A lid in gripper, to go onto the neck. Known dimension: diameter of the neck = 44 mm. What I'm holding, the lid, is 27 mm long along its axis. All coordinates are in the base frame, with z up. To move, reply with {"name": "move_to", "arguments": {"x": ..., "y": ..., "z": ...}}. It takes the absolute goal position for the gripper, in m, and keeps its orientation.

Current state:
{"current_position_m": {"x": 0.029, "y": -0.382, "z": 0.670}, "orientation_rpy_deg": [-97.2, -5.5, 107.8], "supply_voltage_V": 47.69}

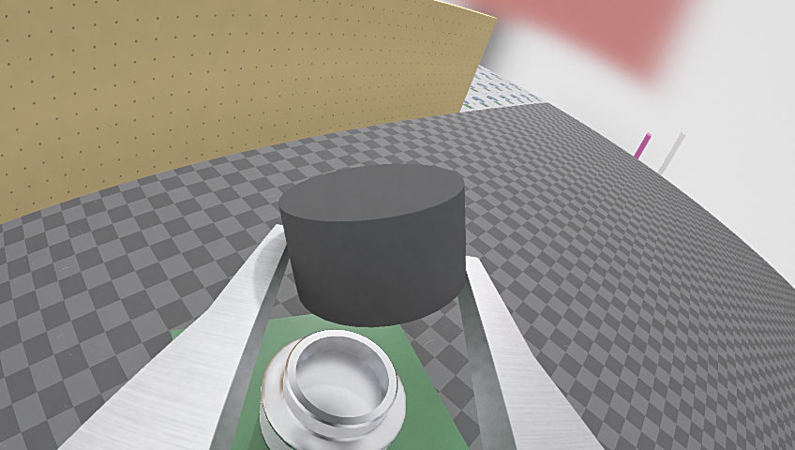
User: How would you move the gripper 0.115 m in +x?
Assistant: {"name": "move_to", "arguments": {"x": 0.144, "y": -0.382, "z": 0.670}}

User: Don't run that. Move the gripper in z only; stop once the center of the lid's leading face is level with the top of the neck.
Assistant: {"name": "move_to", "arguments": {"x": 0.029, "y": -0.382, "z": 0.616}}

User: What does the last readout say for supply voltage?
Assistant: 47.69 V
